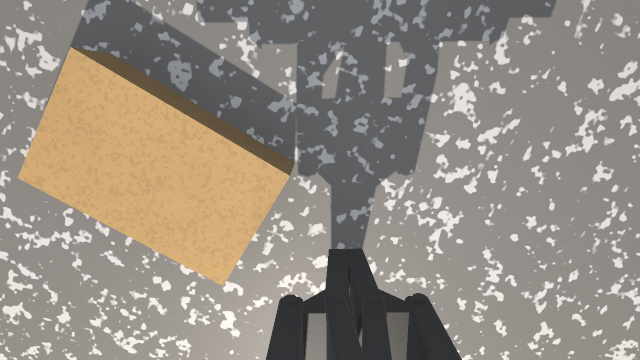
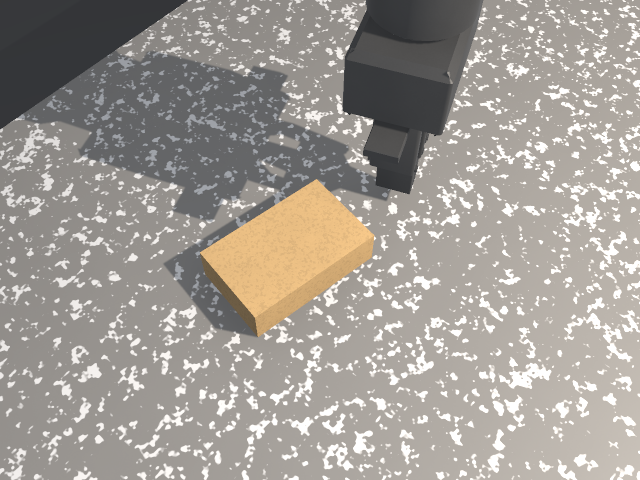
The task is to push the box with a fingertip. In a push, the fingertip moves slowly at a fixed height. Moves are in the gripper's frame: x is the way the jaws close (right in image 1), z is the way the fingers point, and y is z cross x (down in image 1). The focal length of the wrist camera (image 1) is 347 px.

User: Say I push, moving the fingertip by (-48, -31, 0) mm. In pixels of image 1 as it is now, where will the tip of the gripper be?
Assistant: (235, 209)

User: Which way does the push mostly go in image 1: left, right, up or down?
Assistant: left

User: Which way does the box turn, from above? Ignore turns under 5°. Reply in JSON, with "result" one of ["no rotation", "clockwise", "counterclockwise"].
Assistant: {"result": "no rotation"}
